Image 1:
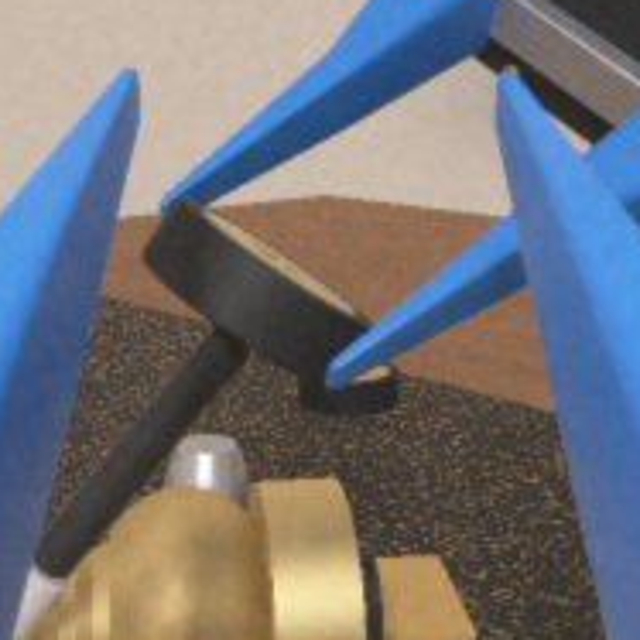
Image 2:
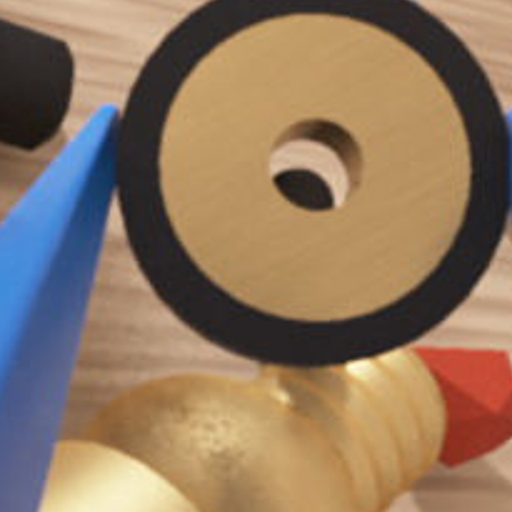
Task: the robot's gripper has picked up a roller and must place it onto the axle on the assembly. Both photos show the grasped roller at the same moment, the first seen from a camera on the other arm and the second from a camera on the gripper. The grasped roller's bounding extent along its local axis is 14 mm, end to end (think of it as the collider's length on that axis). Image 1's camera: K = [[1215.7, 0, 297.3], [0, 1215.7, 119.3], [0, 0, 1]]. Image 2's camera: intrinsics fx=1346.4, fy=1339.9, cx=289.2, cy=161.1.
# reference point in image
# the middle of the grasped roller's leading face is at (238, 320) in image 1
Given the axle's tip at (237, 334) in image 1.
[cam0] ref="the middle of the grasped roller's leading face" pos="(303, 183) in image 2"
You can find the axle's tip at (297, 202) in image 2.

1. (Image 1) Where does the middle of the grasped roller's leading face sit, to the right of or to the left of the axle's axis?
Left
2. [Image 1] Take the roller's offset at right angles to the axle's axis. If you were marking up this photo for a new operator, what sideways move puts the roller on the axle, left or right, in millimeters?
Right, 2 mm
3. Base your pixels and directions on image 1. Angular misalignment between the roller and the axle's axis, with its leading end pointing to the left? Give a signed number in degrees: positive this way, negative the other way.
-6
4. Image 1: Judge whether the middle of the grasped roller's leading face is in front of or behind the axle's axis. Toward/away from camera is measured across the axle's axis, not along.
In front
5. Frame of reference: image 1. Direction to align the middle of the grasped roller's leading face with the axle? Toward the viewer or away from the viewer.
Away
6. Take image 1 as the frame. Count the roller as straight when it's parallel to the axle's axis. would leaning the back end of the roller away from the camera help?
no
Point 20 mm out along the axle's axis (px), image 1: (300, 257)
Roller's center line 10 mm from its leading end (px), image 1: (266, 278)
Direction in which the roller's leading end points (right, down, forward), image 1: [-0.56, 0.83, -0.03]
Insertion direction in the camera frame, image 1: [-0.63, 0.77, 0.03]
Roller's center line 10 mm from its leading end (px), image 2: (312, 170)
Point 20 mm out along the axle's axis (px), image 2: (295, 175)
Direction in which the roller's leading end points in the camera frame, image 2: [-0.10, 0.17, 0.98]
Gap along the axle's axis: 3 mm
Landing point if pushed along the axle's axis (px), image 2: (303, 186)
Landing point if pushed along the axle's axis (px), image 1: (229, 330)
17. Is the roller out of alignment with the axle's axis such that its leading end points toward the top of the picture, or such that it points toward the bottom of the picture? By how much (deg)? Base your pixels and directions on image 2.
1° up
